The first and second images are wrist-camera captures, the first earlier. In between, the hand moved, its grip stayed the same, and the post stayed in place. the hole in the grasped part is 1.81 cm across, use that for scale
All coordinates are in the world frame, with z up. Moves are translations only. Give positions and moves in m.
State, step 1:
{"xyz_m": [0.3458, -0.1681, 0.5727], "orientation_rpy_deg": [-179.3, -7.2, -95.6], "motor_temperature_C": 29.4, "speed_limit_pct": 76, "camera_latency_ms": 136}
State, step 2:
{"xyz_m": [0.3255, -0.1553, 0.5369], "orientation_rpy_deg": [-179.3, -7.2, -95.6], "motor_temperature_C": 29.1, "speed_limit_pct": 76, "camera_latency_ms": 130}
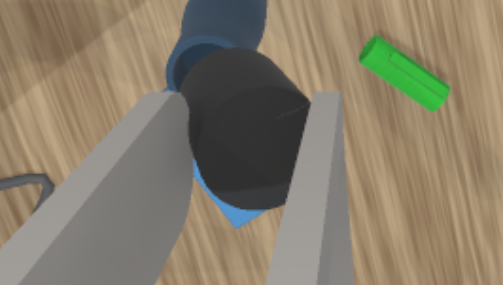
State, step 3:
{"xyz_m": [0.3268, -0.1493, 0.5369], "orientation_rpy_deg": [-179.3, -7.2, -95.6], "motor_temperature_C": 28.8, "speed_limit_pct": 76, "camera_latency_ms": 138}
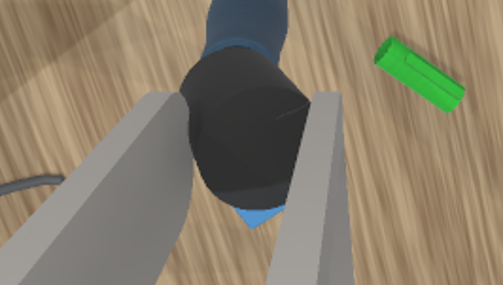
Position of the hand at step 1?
[0.3458, -0.1681, 0.5727]
